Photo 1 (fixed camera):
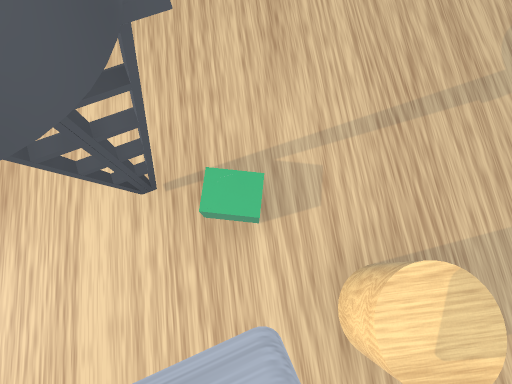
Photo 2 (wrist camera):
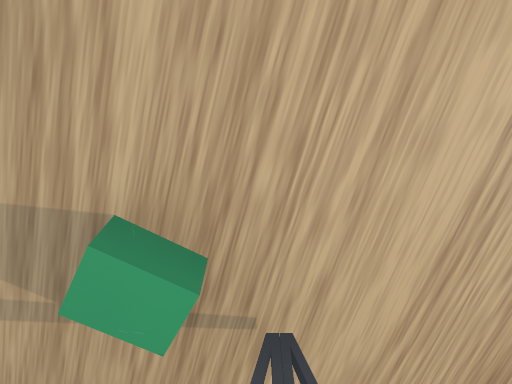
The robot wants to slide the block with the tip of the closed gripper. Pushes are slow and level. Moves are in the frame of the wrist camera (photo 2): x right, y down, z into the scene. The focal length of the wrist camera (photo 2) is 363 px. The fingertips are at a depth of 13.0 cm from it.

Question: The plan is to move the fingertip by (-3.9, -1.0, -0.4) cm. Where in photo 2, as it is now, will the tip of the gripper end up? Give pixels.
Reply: (166, 315)

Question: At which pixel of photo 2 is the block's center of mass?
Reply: (138, 284)

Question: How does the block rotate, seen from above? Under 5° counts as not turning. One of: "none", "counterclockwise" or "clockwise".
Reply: clockwise
